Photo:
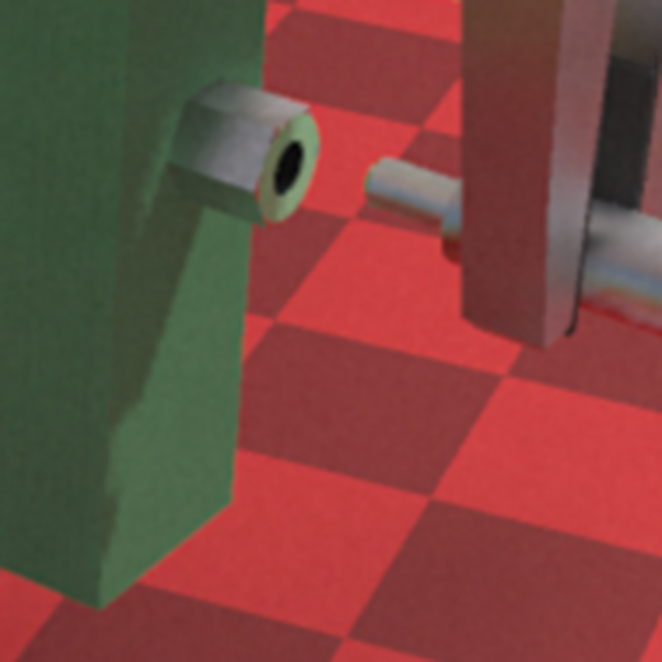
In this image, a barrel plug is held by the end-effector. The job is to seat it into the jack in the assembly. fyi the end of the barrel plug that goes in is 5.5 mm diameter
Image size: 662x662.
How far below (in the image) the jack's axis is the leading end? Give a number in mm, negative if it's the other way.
-1.6
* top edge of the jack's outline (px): (298,139)
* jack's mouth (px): (288,167)
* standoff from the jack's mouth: 6.5 mm
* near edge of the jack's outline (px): (275,163)
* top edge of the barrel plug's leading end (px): (379,162)

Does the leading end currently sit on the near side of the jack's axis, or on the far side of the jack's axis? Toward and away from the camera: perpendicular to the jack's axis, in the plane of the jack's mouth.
far side

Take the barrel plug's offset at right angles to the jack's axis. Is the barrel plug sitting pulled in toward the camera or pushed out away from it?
Pushed out away from the camera, 6.3 mm.

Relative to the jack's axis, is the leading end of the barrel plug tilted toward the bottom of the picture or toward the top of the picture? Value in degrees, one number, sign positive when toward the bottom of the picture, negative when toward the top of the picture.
0
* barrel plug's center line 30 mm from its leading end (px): (635,269)
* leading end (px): (373,180)
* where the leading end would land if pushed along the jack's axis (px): (318,162)
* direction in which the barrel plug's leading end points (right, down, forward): [-0.85, -0.29, 0.44]
